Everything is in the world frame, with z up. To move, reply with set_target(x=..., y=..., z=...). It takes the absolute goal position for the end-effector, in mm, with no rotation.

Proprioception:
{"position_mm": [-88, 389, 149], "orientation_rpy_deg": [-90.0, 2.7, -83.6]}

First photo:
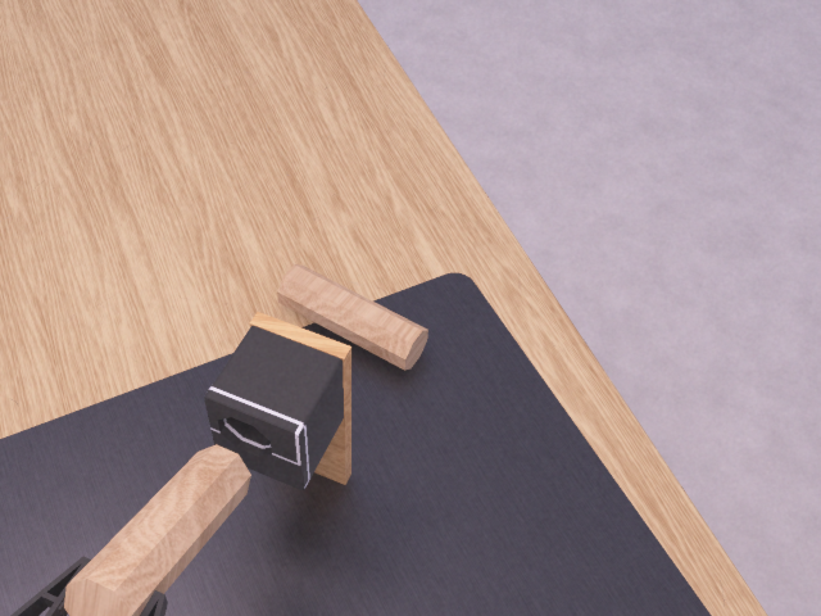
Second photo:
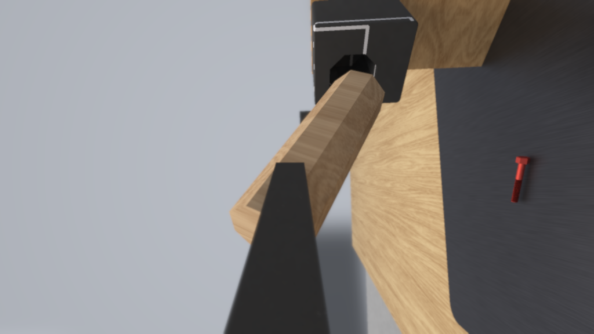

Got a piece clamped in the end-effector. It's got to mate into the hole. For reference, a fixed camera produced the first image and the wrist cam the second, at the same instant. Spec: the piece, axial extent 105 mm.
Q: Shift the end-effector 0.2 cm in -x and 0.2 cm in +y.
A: set_target(x=-90, y=391, z=149)
